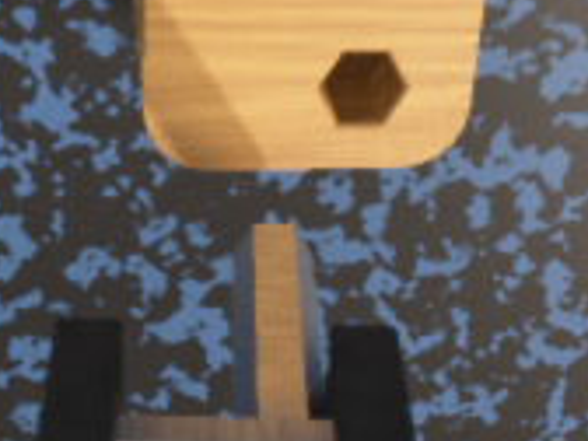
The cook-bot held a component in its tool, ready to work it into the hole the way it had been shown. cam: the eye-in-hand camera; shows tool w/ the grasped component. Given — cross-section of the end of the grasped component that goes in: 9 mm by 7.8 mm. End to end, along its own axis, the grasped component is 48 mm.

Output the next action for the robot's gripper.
Swing the component's tail end 4° right and 5° away from the camera, pivoting on its leading end. Shift the component 14 mm right and 13 mm toward the camera. Then slide it straight in.

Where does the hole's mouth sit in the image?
[362, 88]

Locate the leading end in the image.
[272, 253]

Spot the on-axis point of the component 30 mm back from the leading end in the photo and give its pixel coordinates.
[278, 391]

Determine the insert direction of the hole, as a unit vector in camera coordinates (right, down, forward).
[-0.06, -0.62, 0.78]

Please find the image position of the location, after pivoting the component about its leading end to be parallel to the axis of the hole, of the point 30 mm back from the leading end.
[303, 410]

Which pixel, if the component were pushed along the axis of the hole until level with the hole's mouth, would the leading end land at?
[265, 220]

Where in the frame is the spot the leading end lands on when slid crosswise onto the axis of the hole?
[372, 118]

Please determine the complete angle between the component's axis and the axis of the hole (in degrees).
7°
